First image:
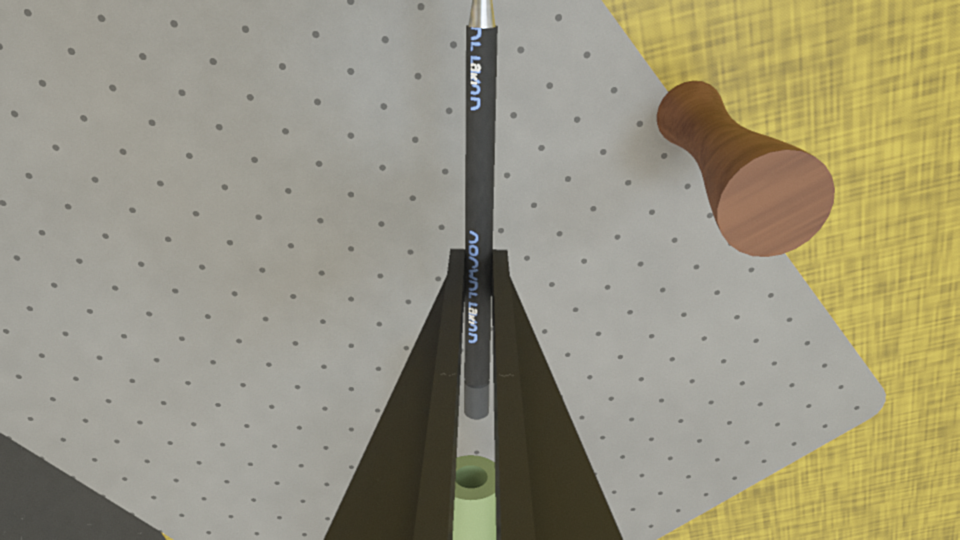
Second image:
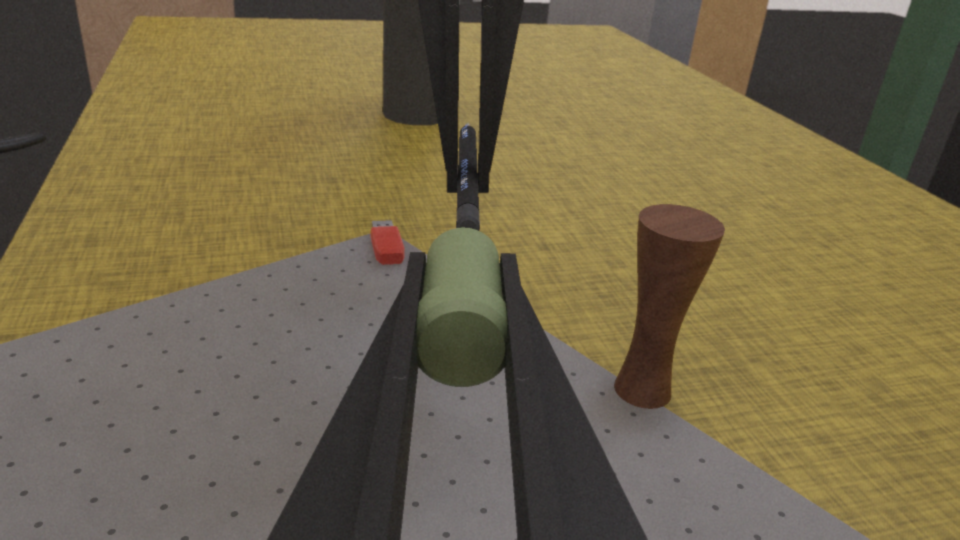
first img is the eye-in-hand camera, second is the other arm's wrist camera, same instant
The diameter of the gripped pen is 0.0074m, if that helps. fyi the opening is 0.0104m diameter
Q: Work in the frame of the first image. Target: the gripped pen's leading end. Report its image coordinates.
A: (476, 414)
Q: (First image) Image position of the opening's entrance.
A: (471, 476)
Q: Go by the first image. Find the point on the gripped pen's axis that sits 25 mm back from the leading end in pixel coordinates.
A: (477, 341)
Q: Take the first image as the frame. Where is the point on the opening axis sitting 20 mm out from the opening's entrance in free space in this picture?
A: (471, 424)
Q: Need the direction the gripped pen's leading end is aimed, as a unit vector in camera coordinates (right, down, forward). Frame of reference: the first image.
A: [-0.01, 0.90, 0.43]
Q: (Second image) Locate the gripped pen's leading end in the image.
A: (468, 228)
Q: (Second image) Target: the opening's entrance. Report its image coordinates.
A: (462, 261)
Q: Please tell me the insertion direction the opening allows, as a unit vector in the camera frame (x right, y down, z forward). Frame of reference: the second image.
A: [0.01, 0.44, -0.90]
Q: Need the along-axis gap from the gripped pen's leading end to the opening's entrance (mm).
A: 24 mm
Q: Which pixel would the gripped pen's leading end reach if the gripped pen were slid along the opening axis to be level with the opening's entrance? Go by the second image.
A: (468, 261)
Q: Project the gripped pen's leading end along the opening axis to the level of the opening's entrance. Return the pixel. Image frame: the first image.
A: (475, 476)
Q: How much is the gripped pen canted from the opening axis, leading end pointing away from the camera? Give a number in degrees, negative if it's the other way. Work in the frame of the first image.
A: 0
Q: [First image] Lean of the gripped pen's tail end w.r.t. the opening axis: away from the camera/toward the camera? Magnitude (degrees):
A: 0°
